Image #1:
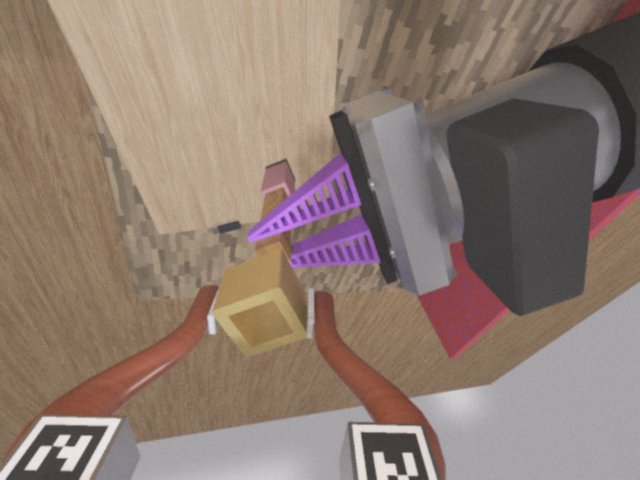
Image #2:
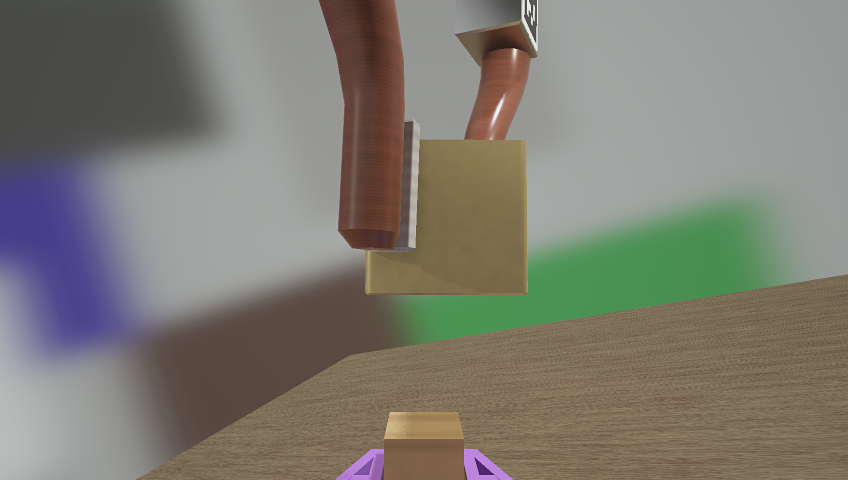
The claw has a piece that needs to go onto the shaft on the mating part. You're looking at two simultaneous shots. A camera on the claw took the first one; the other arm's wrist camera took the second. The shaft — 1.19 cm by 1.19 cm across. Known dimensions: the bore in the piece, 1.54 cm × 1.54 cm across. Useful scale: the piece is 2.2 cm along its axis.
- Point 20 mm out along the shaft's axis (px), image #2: [423, 300]
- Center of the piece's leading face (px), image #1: [266, 282]
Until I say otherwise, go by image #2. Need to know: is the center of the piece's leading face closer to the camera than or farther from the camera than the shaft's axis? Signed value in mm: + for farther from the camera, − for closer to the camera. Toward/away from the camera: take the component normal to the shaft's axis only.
0.2
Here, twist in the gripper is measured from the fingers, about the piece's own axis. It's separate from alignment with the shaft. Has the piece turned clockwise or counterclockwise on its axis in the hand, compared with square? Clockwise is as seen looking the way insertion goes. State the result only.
Counterclockwise
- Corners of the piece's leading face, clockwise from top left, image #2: [364, 295], [378, 285], [500, 285], [529, 295]
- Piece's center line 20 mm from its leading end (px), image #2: [442, 168]
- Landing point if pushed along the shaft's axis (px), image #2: [443, 424]
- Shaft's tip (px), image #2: [423, 424]
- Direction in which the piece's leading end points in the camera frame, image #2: [0.00, 1.00, -0.04]
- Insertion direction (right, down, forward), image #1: [-0.08, -0.50, 0.86]
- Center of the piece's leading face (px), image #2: [442, 289]
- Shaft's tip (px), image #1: [273, 256]
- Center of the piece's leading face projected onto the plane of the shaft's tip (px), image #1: [269, 251]
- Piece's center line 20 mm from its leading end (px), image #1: [262, 320]
